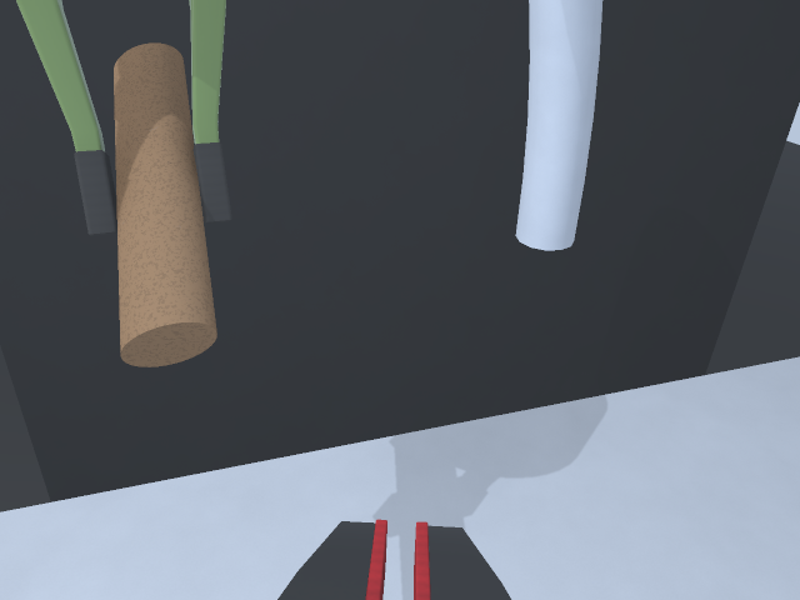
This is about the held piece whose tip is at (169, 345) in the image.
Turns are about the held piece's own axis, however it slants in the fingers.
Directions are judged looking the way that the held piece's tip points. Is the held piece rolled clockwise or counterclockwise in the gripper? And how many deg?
28° clockwise
